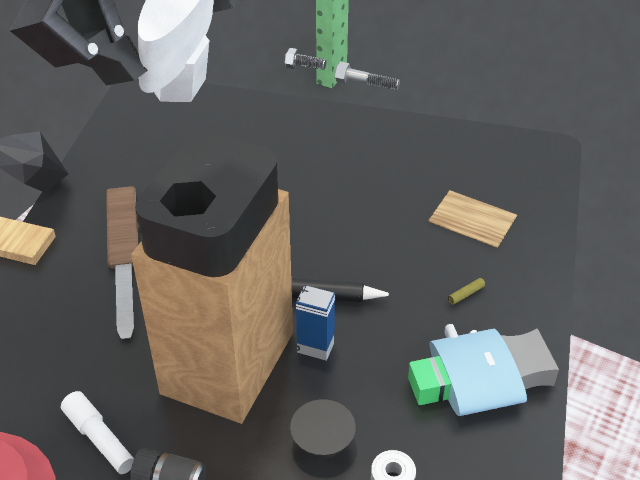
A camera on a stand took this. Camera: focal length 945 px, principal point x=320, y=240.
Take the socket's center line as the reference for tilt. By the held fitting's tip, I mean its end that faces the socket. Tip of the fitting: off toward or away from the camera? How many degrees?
Away, 22°

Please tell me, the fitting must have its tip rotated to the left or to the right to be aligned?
To the right.

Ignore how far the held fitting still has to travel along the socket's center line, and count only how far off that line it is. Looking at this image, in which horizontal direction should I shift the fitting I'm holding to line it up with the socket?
To the left.

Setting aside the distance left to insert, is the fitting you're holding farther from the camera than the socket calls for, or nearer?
Farther
